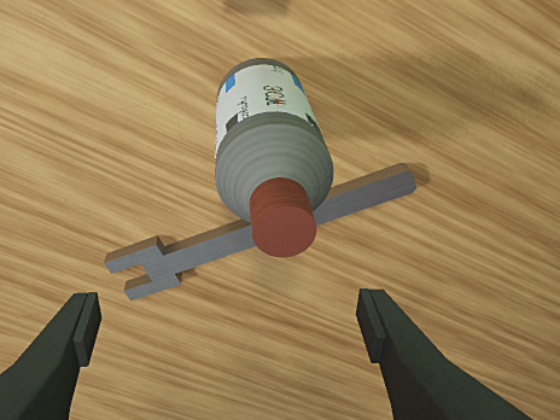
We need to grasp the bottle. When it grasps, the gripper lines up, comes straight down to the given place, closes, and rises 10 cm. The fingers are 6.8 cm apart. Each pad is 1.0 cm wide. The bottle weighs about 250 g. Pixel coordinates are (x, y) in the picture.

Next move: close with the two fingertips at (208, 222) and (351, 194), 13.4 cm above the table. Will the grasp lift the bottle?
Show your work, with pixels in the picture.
Way in: clear.
The fingers overlap it by 1.8 cm from their tips.
Width at the pads: 2.7 cm
Once gripped, the pads press on it head-on.
Weight: about 250 g
Center of mass: (267, 139), 0.0 cm horizontally from the middle of where it's gripped
The pads can hold that.
Answer: Yes
